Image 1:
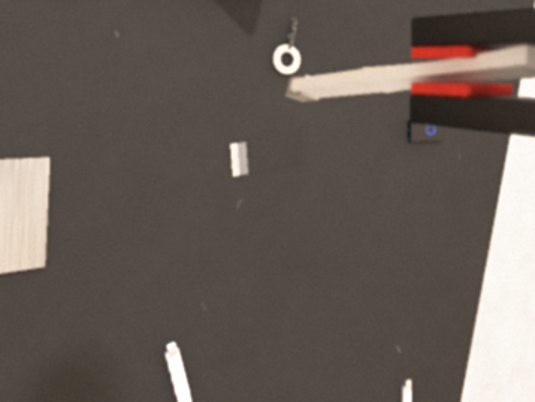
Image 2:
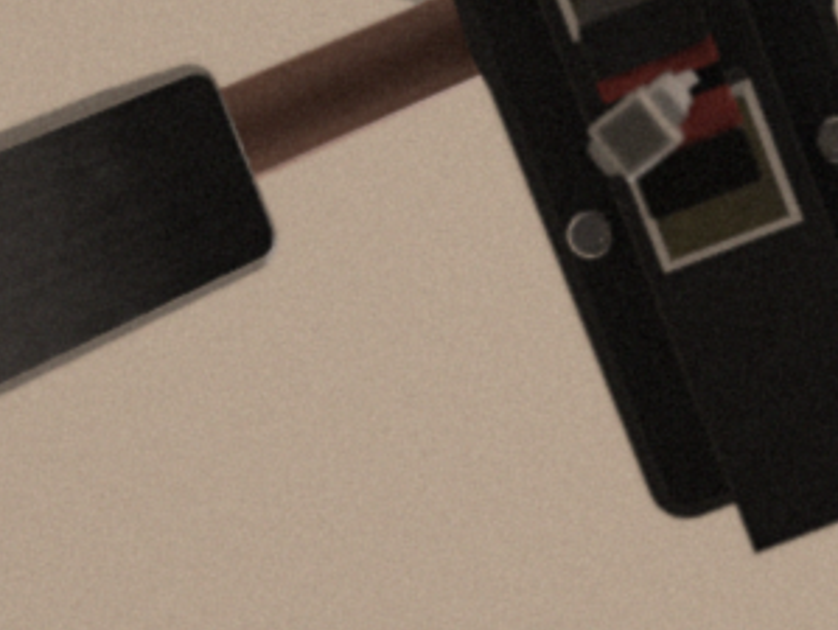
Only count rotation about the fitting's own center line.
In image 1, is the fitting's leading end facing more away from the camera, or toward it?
away
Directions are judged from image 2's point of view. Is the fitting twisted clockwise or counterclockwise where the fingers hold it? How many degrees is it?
17.6° counterclockwise
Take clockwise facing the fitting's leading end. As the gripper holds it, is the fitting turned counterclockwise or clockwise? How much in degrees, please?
17.6° counterclockwise
